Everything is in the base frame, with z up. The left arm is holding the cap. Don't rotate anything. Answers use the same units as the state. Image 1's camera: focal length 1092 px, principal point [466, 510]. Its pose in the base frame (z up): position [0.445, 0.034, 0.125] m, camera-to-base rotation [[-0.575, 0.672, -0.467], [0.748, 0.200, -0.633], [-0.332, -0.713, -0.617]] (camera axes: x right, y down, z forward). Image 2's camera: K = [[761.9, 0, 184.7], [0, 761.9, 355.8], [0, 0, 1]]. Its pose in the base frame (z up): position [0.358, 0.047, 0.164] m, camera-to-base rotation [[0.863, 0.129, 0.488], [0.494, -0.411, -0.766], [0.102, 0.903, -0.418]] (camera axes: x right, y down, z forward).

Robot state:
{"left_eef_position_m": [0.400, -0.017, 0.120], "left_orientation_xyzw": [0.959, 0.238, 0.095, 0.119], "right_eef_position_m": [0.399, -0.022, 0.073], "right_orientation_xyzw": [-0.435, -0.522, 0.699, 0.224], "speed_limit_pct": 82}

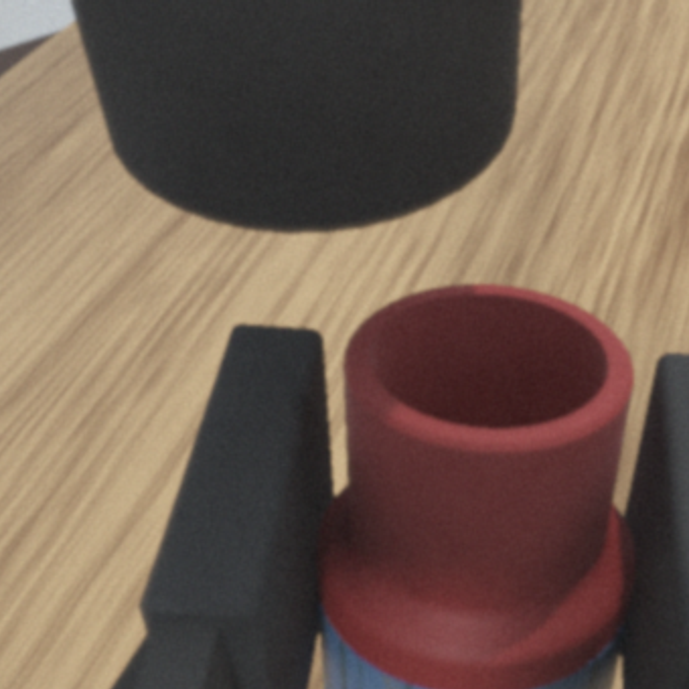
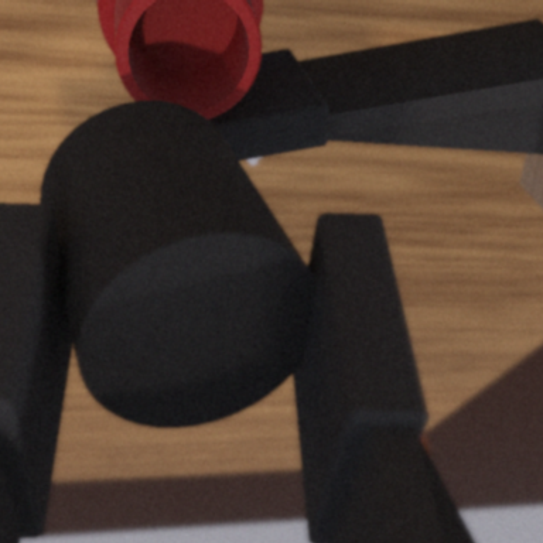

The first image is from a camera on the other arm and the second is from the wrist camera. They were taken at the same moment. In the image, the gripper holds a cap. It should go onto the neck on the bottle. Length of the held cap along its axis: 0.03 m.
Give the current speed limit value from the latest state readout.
82%
